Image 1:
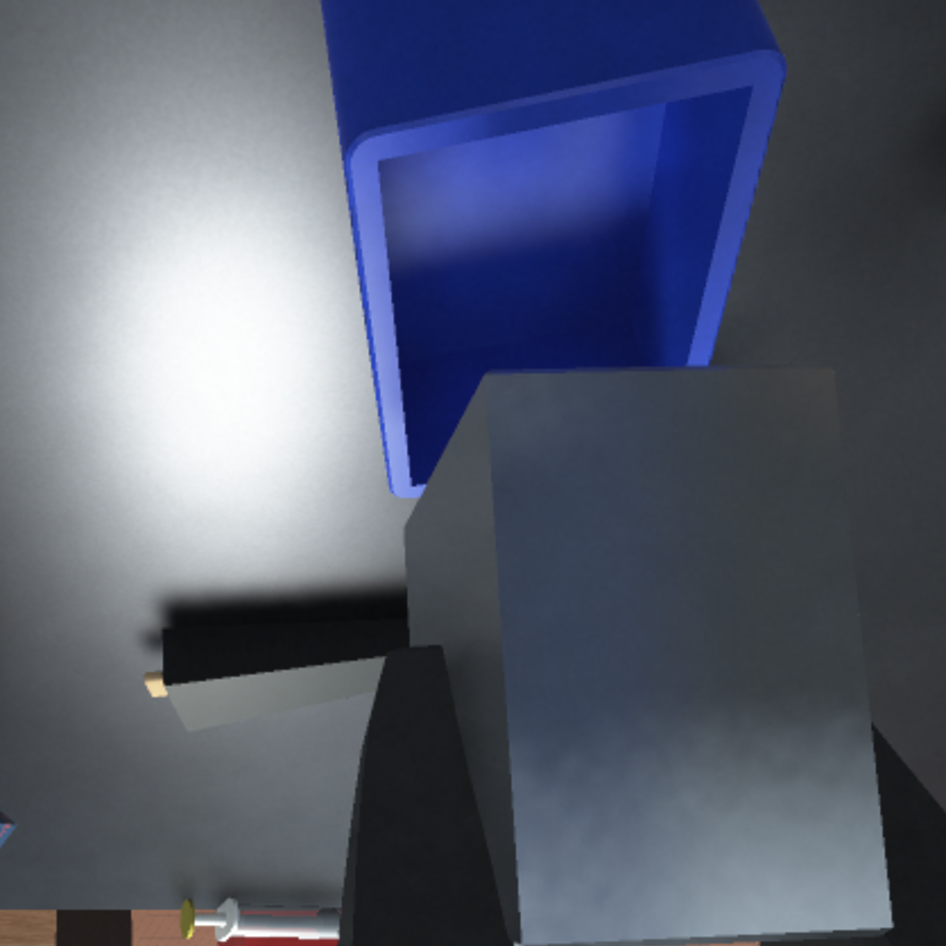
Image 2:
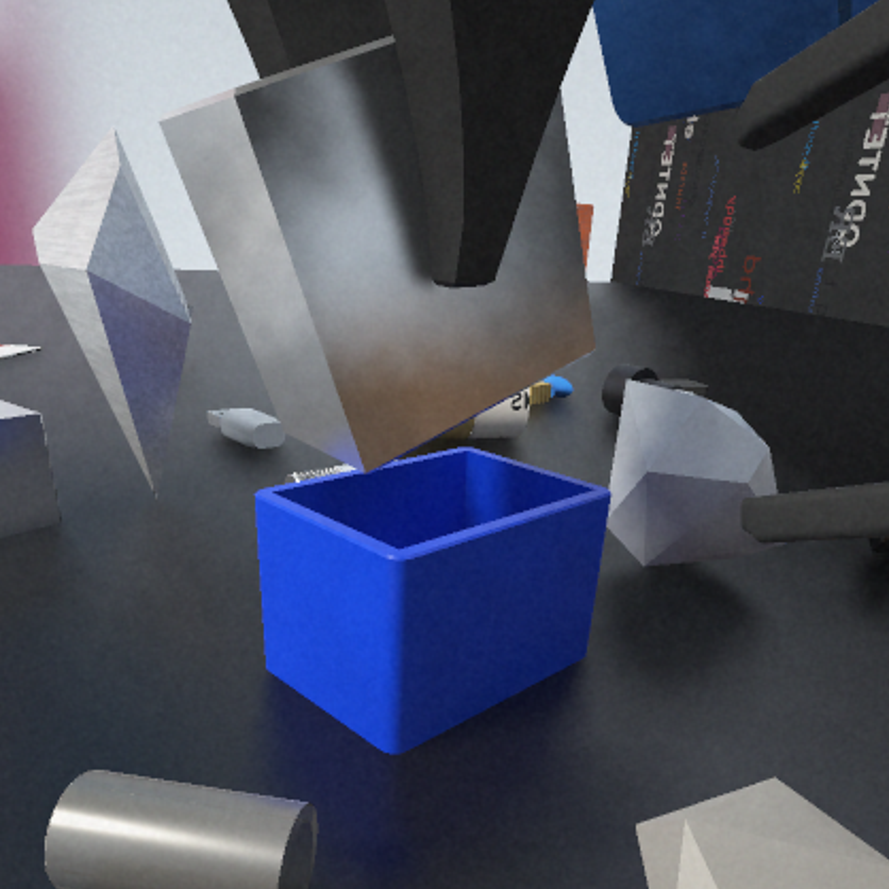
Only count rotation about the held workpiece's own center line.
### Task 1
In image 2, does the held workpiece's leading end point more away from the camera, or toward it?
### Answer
Away
